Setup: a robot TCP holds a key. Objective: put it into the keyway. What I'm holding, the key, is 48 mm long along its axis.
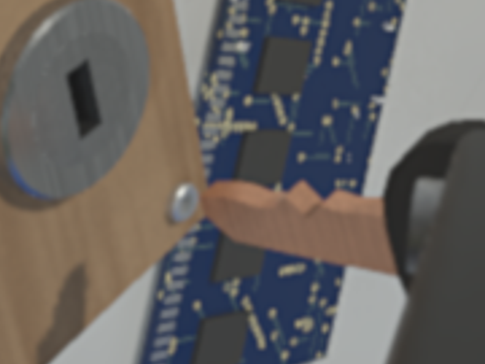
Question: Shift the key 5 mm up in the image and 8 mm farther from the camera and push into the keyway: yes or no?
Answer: No. That move goes the wrong way. Swing the key's back end 4° down in the image and 9° farther from the camera, pivoting on its tip. Move the key 5 mm up in the image and 8 mm closer to the camera. Then guide it straight in.
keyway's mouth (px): [83, 99]
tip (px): [210, 198]
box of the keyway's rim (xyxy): [64, 57, 102, 140]
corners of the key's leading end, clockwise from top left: [198, 196], [215, 182], [221, 199], [204, 214]
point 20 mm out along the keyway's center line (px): [264, 150]
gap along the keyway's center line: 11 mm
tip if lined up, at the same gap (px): [181, 126]
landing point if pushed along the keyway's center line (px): [116, 170]
